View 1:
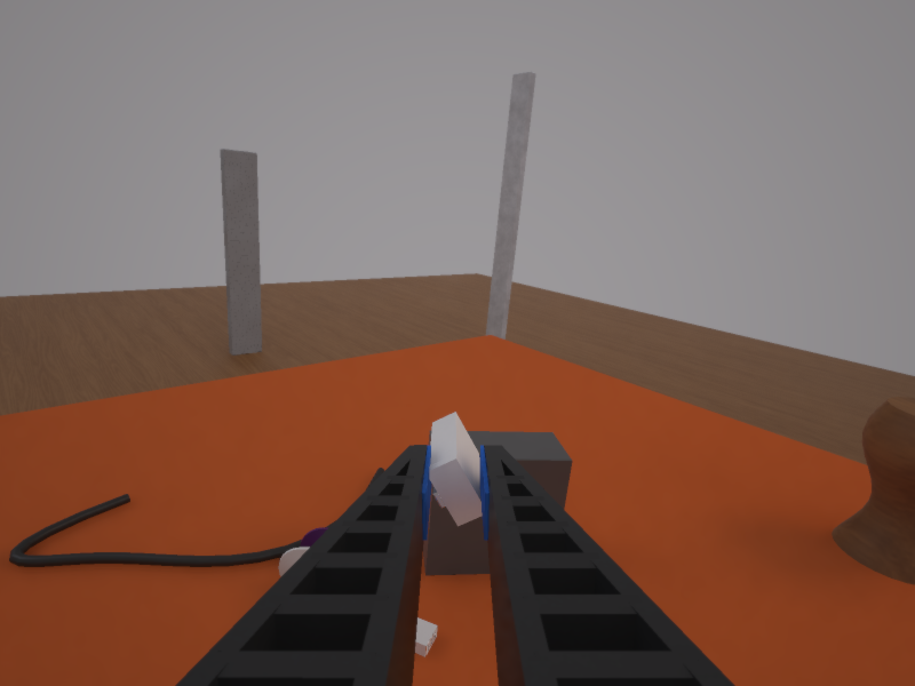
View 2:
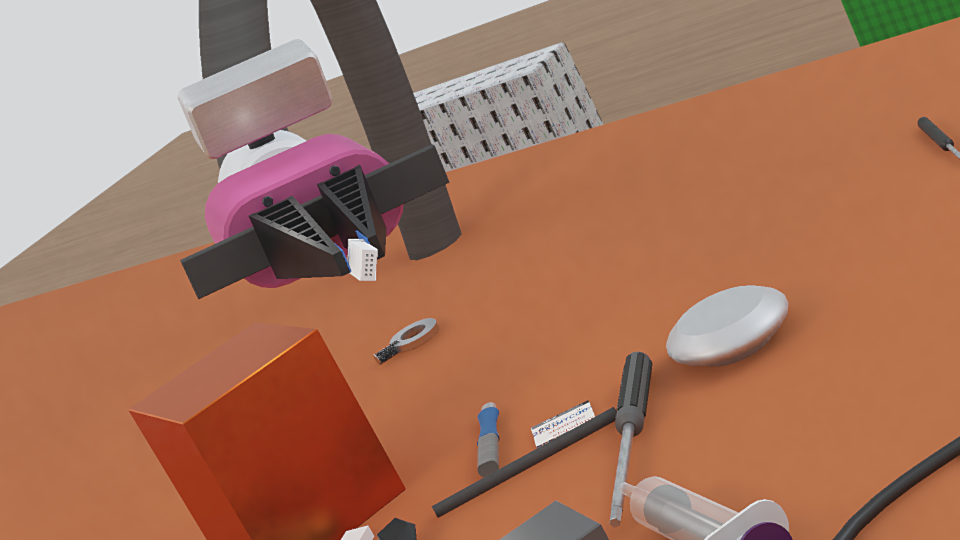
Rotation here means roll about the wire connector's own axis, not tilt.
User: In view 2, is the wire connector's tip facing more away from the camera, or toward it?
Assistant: Toward

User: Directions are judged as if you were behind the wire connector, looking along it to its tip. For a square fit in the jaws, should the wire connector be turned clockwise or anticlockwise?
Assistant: Clockwise

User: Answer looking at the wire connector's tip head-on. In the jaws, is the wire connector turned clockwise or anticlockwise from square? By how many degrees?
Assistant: 27.1° clockwise
